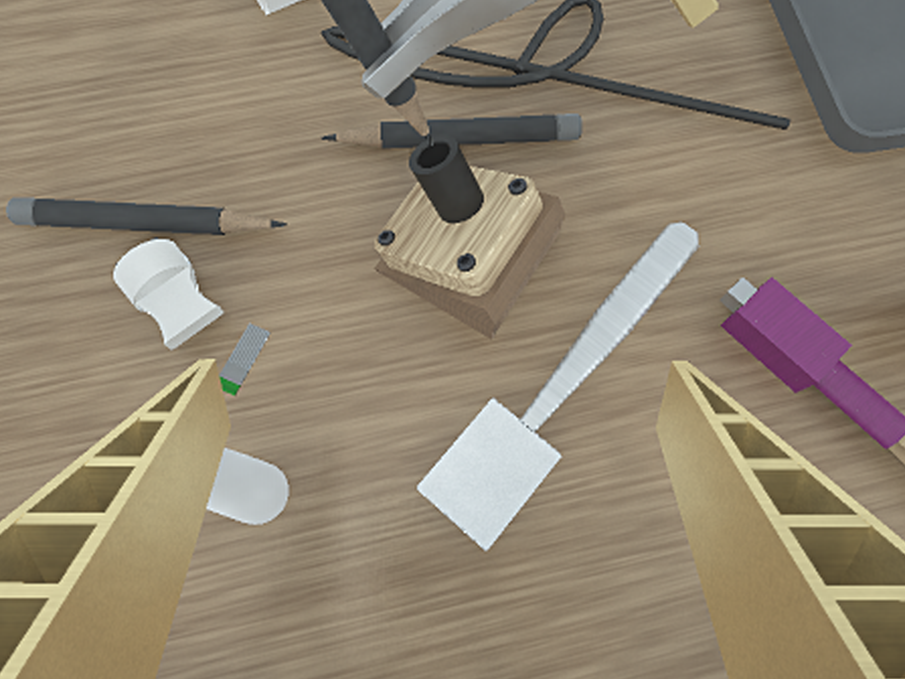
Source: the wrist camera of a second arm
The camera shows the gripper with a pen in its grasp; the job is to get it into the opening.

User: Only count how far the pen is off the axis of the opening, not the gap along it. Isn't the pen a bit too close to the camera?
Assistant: No
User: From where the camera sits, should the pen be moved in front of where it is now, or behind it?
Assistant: in front
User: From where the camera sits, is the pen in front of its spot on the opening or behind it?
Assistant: behind
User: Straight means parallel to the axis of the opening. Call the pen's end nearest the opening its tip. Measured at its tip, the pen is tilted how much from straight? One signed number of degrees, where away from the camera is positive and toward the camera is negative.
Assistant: +6°
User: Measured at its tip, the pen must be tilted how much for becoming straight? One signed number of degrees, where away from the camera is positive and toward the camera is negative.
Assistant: -6°
